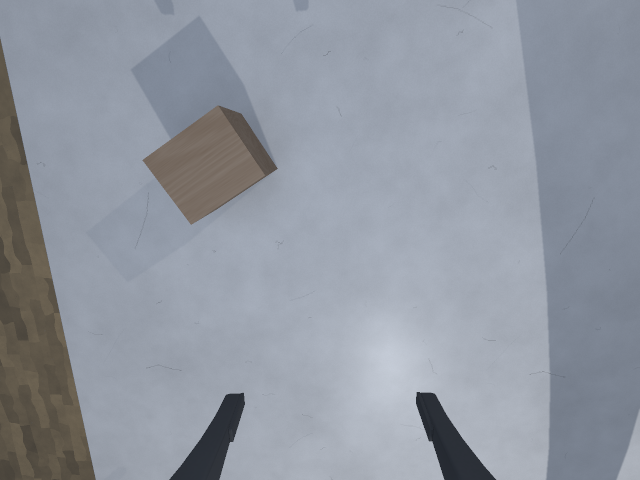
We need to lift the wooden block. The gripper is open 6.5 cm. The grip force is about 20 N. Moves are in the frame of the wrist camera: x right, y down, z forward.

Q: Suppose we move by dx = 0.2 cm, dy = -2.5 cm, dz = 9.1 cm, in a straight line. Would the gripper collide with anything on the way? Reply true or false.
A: false

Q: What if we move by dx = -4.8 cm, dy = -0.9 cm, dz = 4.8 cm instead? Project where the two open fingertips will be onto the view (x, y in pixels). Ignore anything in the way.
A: (172, 338) and (296, 337)

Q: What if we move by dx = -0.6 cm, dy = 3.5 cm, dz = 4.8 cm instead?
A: (254, 422) and (379, 422)

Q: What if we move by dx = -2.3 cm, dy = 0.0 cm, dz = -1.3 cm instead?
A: (167, 415) and (357, 415)

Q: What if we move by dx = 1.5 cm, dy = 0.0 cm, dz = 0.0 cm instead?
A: (283, 398) and (455, 397)
